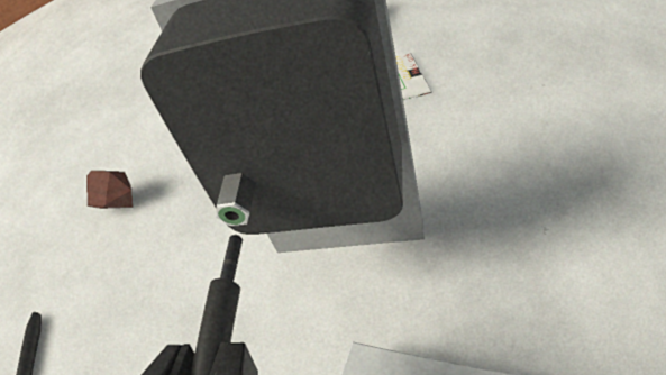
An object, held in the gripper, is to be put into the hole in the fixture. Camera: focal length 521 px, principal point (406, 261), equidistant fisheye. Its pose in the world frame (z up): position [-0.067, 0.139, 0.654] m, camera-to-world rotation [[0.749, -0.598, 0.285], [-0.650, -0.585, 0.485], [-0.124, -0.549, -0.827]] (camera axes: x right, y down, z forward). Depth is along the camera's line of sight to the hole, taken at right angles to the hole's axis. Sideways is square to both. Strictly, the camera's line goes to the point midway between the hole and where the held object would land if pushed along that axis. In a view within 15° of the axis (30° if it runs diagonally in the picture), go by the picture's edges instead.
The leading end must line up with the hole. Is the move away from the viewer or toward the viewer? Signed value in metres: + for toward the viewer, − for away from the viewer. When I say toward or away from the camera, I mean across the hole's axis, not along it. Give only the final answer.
-0.0013

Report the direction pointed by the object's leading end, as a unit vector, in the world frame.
[0.66, 0.75, 0.00]

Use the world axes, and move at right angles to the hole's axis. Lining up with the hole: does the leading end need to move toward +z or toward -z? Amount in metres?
0.0000 m

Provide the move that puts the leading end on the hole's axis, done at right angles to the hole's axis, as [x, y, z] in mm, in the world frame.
[-2.0, 1.7, 0.0]

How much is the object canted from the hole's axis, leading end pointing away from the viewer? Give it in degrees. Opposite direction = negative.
-1

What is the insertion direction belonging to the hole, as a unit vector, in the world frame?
[0.64, 0.77, 0.00]

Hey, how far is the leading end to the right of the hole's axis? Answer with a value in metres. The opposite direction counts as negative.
0.0023

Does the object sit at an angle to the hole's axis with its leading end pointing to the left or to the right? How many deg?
Right, 2°

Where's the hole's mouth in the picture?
(231, 215)

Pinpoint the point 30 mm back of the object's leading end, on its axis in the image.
(212, 350)

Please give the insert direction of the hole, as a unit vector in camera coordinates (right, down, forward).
[-0.02, -0.83, 0.55]

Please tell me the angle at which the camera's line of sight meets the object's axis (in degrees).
56°

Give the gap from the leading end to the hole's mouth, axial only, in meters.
0.0070 m

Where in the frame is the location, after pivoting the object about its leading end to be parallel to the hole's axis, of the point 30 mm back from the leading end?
(216, 350)

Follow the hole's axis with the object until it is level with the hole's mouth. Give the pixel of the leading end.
(241, 214)
